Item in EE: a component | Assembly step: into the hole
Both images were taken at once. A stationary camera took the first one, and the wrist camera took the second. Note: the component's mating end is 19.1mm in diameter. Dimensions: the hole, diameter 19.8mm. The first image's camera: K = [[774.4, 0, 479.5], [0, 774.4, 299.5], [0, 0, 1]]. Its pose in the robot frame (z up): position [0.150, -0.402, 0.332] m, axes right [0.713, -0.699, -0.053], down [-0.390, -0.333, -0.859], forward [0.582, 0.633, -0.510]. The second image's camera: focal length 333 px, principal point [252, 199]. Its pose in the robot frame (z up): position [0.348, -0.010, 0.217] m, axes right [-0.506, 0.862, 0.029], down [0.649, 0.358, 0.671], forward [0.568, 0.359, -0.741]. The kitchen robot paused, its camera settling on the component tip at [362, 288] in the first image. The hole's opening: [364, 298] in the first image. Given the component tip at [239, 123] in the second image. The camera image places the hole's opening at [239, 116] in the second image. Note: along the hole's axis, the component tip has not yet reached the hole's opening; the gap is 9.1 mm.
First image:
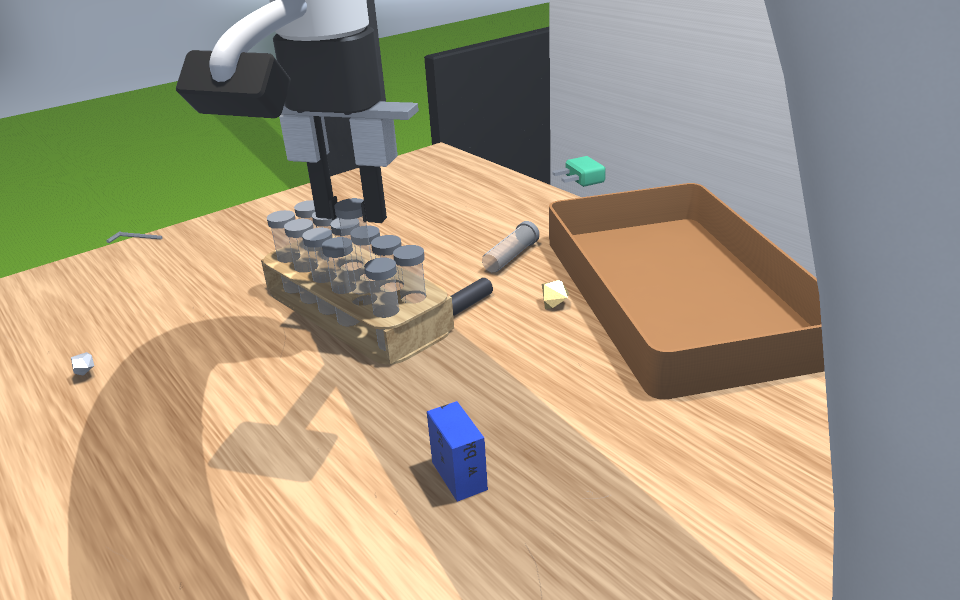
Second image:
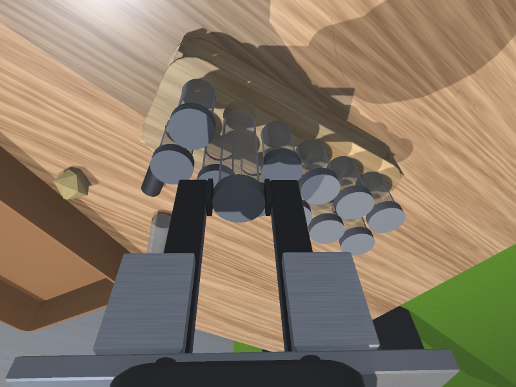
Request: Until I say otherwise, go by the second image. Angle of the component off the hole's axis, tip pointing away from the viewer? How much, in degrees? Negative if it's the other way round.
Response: 0.2
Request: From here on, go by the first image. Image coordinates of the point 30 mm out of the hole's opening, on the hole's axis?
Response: [359, 264]
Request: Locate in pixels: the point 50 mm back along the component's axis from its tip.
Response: [354, 229]
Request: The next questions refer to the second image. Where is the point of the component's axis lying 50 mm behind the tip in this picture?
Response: [239, 176]
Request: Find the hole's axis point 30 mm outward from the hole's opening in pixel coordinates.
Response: [239, 143]
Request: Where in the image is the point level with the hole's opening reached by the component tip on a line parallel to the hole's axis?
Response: [239, 115]
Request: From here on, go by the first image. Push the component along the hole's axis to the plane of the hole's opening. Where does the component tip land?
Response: [364, 298]
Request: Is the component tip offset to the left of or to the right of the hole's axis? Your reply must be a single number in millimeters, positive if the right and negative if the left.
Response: 0.0
